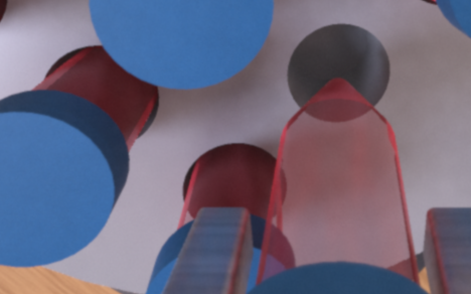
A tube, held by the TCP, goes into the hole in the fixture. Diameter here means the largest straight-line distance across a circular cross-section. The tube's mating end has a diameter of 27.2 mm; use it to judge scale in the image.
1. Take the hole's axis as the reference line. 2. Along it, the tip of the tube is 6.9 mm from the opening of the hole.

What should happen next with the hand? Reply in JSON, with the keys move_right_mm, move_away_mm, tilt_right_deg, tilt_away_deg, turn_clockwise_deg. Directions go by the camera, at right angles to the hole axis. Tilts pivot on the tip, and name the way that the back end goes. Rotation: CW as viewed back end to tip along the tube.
{"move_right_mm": 1.8, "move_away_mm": -1.0, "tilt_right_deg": 11, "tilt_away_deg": -8, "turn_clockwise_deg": 0}

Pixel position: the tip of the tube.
(338, 88)

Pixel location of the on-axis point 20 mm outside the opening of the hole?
(350, 102)
